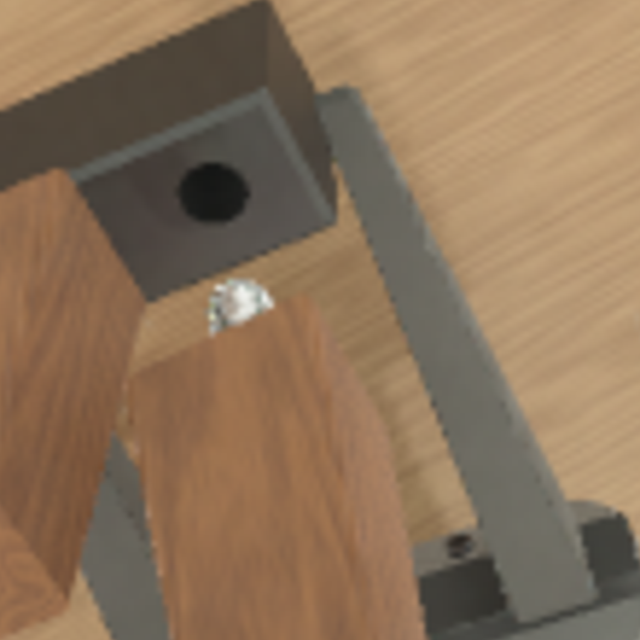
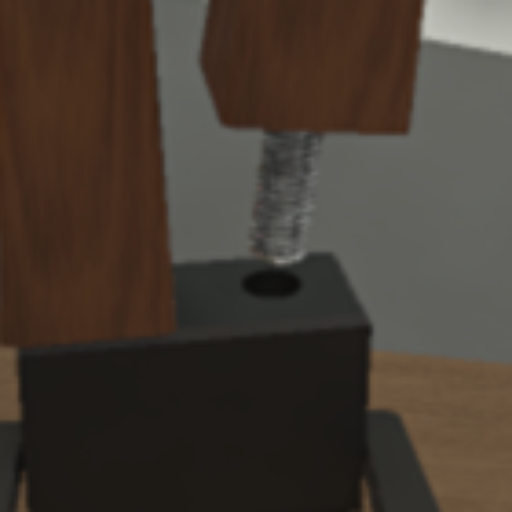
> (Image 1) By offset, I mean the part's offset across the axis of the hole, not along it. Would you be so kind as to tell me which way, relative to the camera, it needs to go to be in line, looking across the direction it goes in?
Toward the camera
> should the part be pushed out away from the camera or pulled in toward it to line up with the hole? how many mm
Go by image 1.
pulled in toward the camera, 9.8 mm
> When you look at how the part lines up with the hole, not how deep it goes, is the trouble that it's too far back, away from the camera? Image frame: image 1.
Yes
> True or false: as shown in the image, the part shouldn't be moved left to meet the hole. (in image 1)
False
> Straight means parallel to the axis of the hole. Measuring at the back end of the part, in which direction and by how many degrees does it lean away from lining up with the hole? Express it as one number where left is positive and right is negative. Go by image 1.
-7°
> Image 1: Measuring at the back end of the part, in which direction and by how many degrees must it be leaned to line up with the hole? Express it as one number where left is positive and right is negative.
+7°
